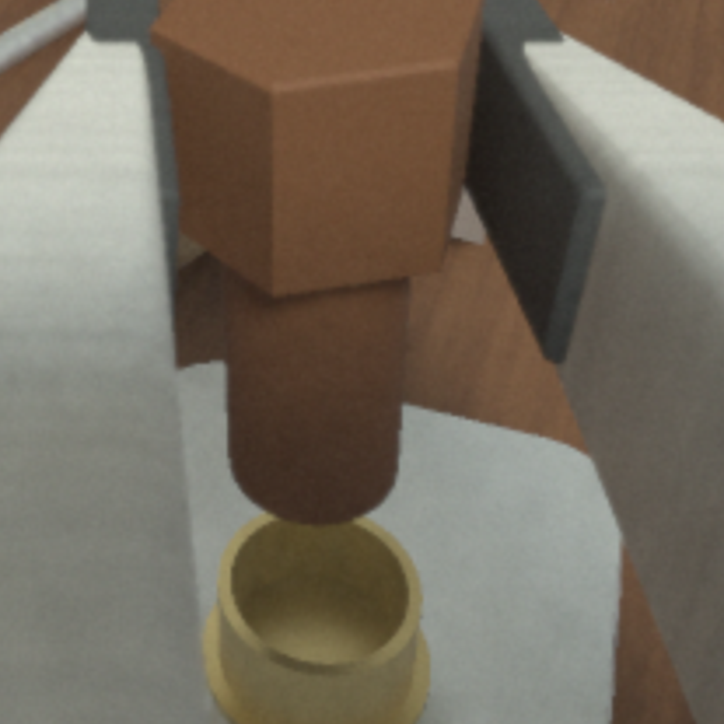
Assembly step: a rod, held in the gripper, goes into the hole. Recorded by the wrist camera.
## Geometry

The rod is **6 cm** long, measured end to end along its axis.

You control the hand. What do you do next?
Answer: Move the rod 1.4 mm right. Then guide it straight in.
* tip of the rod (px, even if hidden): (312, 469)
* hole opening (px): (318, 583)
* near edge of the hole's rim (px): (315, 662)
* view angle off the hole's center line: 37 degrees
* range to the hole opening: 16.4 cm
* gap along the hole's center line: 19.0 mm
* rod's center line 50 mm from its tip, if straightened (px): (329, 96)
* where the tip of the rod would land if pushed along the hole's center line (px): (307, 577)
